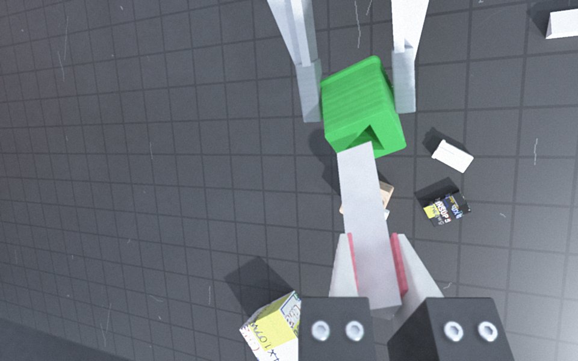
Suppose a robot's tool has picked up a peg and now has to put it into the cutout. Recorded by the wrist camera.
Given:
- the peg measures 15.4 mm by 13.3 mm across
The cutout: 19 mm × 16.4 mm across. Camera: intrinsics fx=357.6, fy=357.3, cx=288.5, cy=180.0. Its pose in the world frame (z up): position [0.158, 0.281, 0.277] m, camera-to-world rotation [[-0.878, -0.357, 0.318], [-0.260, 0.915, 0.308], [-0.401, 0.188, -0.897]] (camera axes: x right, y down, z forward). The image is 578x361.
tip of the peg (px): [357, 153]
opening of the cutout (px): [366, 141]
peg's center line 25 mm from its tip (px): [364, 201]
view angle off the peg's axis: 49°
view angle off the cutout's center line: 47°
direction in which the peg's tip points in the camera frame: [0.00, -0.79, 0.61]
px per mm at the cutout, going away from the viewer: 1.5
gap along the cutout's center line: 9.9 mm
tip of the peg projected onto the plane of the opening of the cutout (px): [355, 136]

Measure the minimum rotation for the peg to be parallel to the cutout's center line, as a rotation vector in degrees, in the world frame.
[0, 0, 0]

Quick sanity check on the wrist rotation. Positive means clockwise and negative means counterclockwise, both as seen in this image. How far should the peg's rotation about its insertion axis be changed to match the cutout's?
-31°

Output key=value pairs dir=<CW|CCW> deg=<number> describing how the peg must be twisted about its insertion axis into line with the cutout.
dir=CCW deg=31

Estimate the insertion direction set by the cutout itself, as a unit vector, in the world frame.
[0.47, -0.54, -0.70]

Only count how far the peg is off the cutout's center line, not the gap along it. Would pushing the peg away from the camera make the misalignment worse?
No

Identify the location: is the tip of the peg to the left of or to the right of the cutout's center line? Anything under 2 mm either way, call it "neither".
left

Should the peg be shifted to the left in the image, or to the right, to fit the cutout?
It should be shifted to the right.

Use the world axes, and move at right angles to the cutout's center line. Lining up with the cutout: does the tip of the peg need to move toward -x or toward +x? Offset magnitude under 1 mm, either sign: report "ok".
-x

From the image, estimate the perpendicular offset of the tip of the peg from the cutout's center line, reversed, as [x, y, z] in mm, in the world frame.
[-4.8, 1.0, -4.0]
